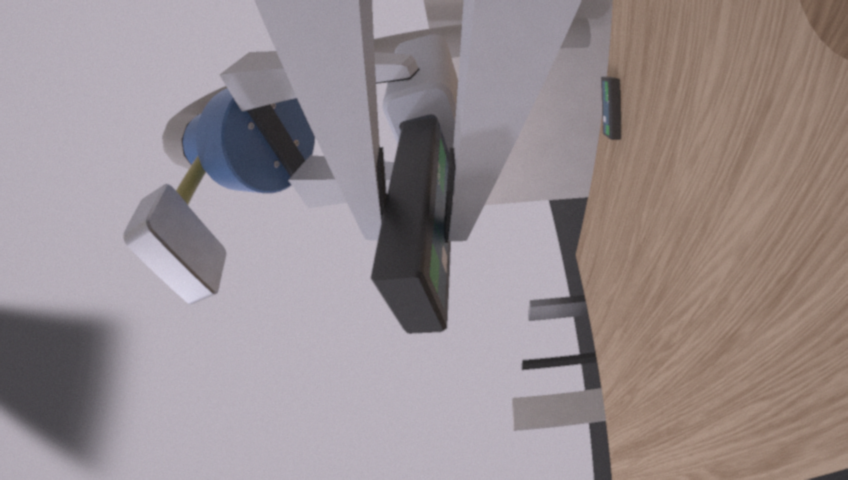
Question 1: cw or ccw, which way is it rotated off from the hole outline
cw
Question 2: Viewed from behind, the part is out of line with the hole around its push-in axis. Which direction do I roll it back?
Counterclockwise
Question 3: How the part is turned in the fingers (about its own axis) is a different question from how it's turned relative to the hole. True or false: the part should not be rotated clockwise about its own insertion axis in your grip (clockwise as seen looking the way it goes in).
False
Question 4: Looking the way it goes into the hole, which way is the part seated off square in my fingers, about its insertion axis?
Counterclockwise
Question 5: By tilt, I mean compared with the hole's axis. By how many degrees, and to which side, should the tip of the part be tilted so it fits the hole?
3.2° to the left
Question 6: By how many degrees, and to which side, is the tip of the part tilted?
3.2° to the right
